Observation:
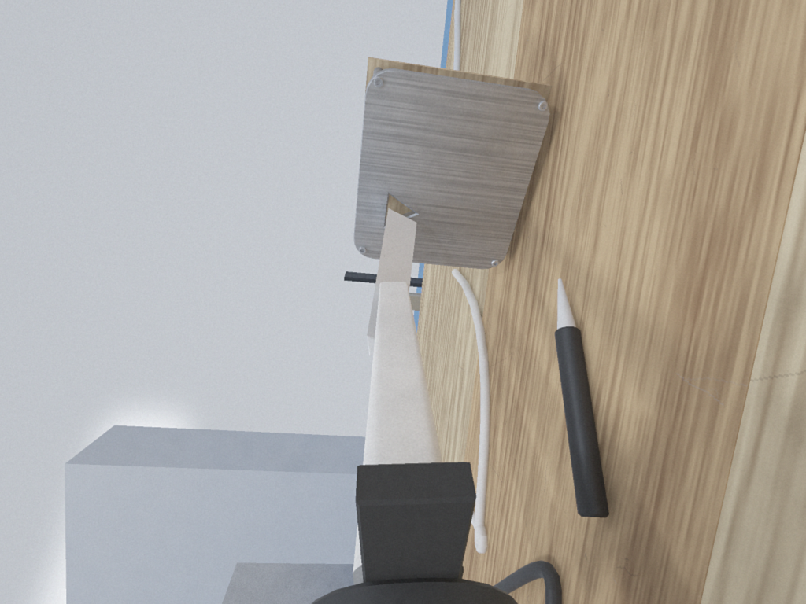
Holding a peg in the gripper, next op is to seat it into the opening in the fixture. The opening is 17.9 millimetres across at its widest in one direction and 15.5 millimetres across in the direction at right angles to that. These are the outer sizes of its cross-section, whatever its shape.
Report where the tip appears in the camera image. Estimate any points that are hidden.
(398, 220)

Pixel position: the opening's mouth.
(396, 211)

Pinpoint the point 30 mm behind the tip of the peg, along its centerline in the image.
(391, 263)

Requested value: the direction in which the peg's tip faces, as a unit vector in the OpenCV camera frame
[0.10, -0.81, 0.58]

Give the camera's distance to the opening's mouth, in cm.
23.3 cm

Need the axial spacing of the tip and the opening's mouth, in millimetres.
6.3 mm

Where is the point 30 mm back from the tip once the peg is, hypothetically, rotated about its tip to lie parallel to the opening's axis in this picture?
(400, 248)

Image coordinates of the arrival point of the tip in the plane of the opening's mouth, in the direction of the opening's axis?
(397, 215)

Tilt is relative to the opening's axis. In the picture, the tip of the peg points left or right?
right

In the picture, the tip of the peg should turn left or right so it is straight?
left

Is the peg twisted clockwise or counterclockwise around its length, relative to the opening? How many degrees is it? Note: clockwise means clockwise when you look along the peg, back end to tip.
Counterclockwise, 7°

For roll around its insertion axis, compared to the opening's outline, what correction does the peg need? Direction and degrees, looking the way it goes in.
Clockwise 7°

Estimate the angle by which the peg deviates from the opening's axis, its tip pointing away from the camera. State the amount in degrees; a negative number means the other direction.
-18

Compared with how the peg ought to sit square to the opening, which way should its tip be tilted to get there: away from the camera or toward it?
Away from the camera

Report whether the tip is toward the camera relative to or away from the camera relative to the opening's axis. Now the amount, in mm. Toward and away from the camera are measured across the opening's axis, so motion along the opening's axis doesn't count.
Away, 2.2 mm

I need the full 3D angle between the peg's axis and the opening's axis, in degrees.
20°
